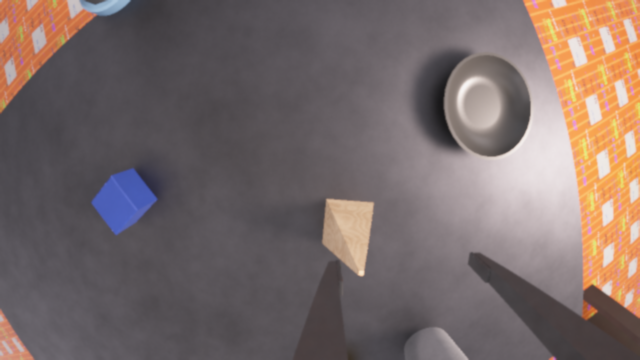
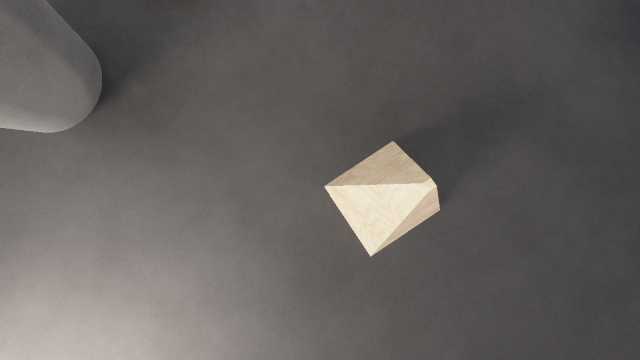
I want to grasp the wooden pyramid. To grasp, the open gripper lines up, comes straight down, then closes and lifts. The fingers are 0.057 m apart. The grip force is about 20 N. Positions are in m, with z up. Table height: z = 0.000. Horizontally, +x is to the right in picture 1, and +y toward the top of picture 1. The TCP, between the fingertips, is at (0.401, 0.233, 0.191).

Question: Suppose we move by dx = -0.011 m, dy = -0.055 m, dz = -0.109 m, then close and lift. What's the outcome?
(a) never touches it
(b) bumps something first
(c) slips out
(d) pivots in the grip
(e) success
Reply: e

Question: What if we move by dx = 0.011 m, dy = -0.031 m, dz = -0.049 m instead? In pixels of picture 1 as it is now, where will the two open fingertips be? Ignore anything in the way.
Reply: (351, 274) and (442, 269)

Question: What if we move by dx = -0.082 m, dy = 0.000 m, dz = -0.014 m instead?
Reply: (167, 246) and (282, 250)
